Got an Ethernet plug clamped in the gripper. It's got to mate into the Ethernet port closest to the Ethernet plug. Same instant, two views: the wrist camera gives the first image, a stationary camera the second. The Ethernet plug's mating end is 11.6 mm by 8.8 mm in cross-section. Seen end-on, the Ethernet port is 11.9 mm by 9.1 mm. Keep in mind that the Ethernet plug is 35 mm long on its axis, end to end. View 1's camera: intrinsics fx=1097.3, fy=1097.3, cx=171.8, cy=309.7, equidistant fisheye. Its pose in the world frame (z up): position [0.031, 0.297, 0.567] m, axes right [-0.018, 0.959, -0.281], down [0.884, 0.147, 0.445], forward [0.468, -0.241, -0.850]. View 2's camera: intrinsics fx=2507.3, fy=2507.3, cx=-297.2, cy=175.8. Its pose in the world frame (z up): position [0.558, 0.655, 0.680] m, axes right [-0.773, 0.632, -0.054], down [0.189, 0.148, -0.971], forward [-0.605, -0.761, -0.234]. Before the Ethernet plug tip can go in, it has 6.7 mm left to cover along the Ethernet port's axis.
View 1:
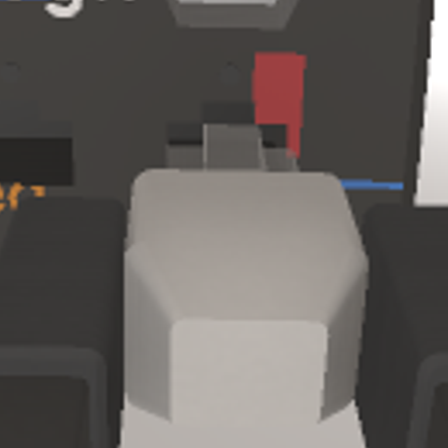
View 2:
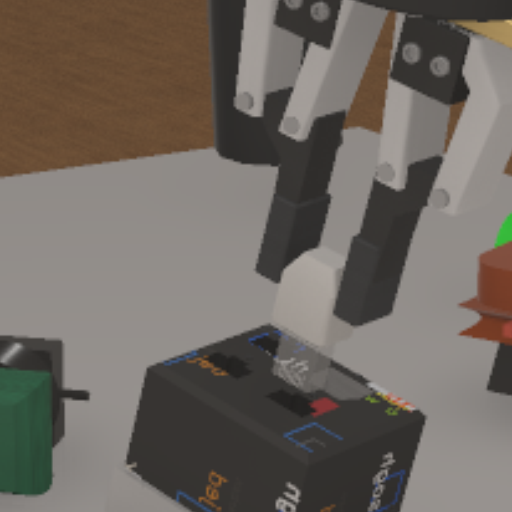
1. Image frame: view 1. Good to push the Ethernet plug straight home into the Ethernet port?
Yes. It's lined up and straight, so guide it straight in.
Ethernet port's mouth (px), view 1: (226, 155)
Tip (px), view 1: (229, 179)
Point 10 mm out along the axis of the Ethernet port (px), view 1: (230, 193)
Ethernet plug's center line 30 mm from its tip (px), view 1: (244, 335)
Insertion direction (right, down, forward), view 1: [0.01, -0.47, 0.88]
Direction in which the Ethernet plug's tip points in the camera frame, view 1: [0.01, -0.47, 0.88]
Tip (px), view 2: (297, 380)
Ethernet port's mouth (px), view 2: (291, 403)
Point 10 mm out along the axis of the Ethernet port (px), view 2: (300, 369)
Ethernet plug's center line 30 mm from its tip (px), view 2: (324, 276)
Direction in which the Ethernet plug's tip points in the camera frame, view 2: [-0.12, 0.90, 0.43]
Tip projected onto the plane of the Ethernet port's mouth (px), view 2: (291, 403)
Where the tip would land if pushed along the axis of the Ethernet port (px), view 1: (226, 155)
